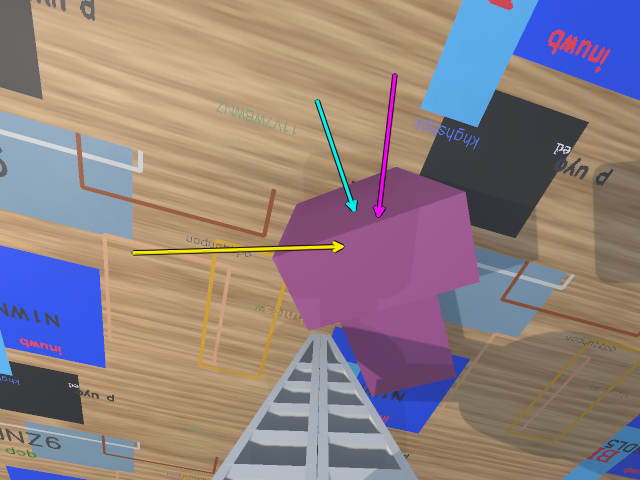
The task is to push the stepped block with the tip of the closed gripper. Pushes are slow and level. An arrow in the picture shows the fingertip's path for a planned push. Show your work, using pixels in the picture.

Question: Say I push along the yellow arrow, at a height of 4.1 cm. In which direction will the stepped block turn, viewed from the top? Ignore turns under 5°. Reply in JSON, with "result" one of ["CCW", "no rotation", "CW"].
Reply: Center of mass: [377, 281]
Path: [133, 252] to [341, 246]
Looking along the push, its line passes 2.7 cm left of the center of mass.
Pushing on the left turns it clockwise.
Answer: {"result": "CW"}
